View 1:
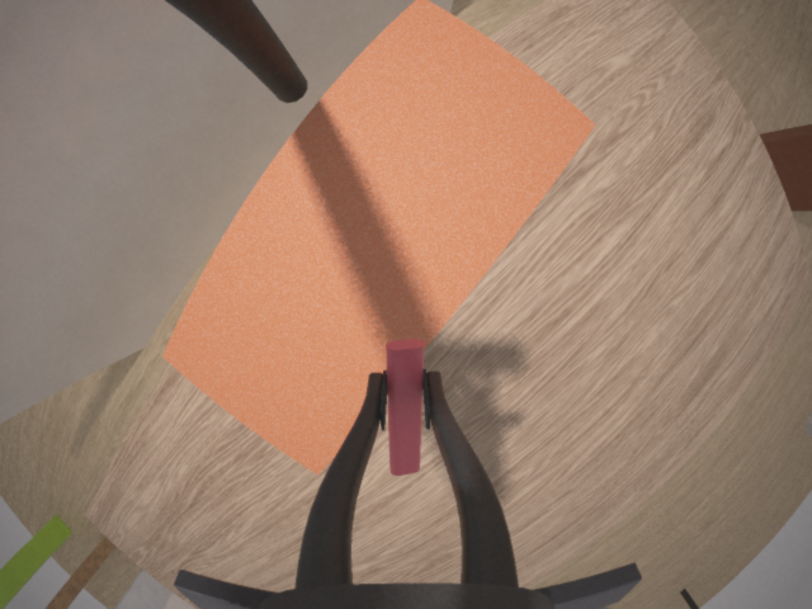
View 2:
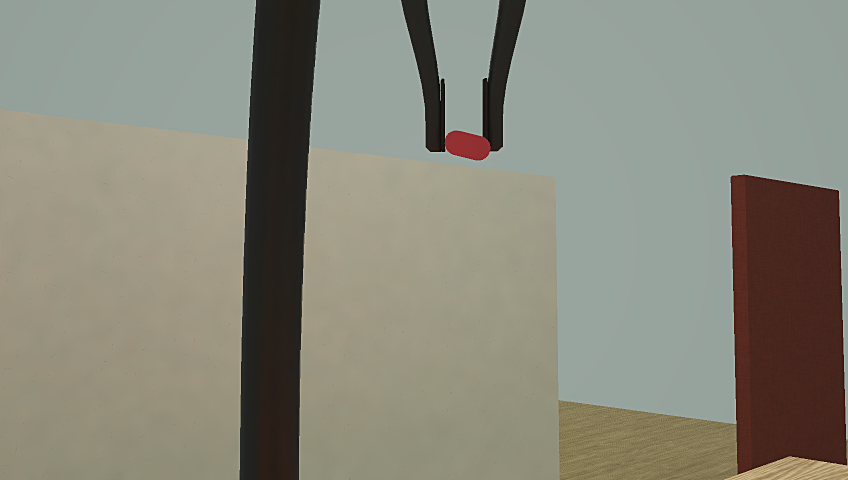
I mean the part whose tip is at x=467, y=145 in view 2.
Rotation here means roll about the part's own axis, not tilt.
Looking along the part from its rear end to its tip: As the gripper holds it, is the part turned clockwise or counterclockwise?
Counterclockwise
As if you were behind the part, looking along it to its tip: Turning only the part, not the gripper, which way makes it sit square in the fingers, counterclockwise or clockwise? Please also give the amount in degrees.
14.5 deg clockwise
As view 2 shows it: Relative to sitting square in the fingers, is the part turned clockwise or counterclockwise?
Clockwise
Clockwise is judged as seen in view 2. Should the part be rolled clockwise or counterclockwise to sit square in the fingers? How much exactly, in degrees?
14.5 deg counterclockwise
